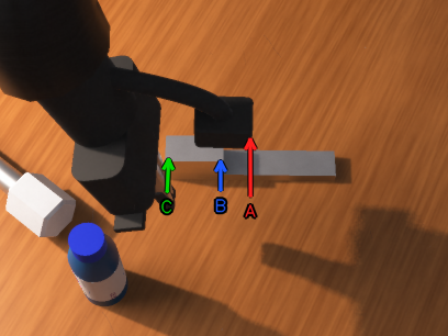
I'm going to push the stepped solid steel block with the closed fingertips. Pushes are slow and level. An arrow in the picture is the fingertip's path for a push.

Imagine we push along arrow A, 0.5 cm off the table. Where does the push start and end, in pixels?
From [250, 195] to [250, 139]

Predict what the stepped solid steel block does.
It slides, and turns counterclockwise by about 40° (seen from above).
